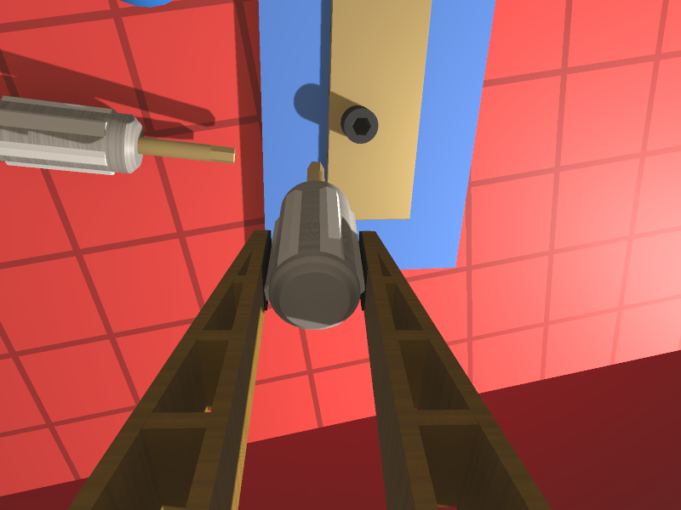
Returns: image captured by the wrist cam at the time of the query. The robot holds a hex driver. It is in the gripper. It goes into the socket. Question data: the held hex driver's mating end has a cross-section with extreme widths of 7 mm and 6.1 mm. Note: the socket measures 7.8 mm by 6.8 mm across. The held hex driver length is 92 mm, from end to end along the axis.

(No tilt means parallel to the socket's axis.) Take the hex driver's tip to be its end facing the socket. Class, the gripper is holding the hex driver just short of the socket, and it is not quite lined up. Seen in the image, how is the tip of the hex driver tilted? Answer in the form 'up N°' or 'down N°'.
up 6.6°
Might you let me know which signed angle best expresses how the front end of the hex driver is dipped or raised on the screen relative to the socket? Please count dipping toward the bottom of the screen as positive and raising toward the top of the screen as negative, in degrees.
-6.6°
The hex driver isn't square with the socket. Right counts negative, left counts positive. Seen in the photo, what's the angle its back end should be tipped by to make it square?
-6.6°
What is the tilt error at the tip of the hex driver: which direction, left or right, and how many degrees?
Right, 6.6°
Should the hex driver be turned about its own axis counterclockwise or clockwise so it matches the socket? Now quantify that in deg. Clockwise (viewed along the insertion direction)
clockwise, 0.9°
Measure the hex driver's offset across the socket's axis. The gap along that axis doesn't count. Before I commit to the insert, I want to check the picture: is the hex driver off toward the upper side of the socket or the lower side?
It's off toward the lower side in the picture.
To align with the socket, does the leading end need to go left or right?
right
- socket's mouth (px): (361, 126)
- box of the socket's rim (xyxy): [352, 118, 369, 134]
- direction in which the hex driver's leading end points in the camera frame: [-0.04, -0.51, 0.86]
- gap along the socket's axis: 7 mm
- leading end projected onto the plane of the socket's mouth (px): (314, 164)
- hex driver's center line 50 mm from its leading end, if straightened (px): (332, 207)
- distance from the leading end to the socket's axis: 26 mm
